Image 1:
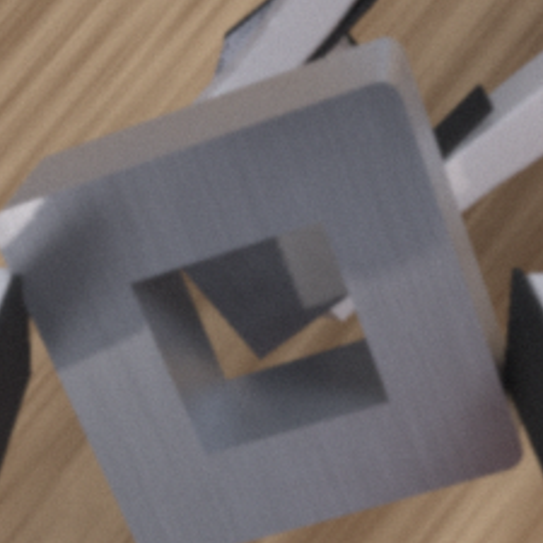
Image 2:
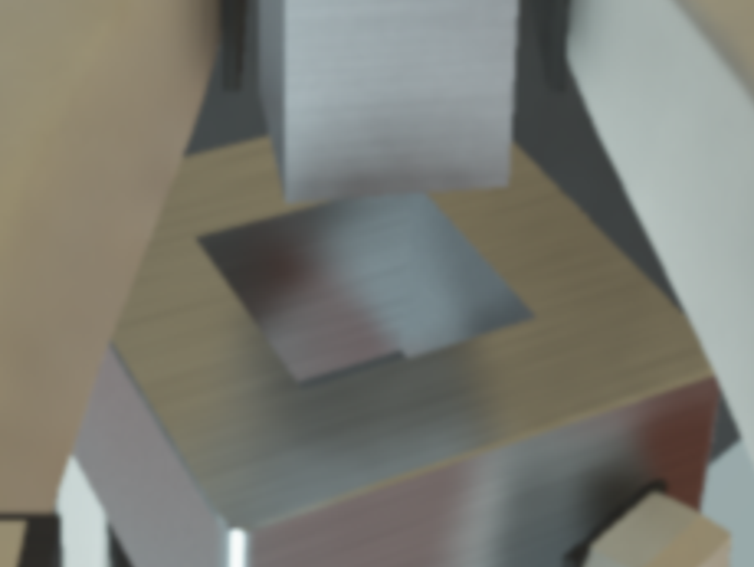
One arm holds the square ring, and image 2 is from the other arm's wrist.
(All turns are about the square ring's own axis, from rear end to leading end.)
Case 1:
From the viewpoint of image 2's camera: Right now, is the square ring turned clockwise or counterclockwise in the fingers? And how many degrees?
Clockwise, 21.9°
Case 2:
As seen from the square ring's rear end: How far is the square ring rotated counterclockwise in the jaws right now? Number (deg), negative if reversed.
21.9
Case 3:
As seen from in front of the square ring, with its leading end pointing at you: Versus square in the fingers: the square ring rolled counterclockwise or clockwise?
Clockwise
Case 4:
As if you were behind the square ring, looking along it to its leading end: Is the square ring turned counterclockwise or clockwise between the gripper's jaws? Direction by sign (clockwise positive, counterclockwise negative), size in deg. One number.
-21.9
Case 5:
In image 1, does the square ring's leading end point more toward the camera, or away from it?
Away
